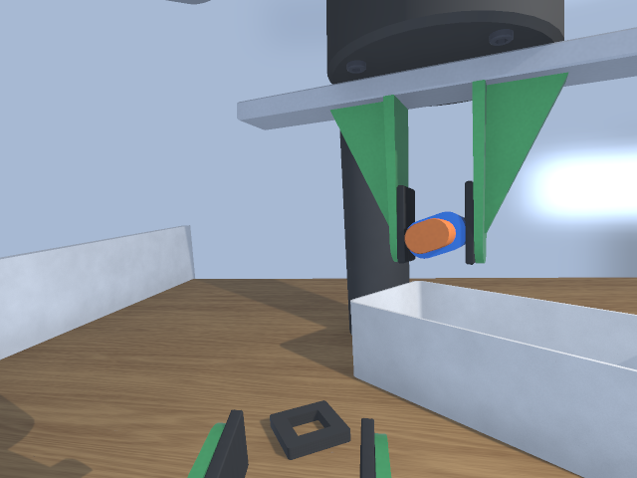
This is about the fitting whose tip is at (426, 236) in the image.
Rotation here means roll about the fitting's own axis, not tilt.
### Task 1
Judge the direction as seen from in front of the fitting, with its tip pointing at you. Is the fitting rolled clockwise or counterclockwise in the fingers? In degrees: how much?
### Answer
18° counterclockwise
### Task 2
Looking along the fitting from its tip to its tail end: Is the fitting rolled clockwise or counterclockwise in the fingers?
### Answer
counterclockwise
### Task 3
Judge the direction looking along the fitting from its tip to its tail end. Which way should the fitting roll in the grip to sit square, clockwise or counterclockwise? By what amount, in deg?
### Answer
18° clockwise
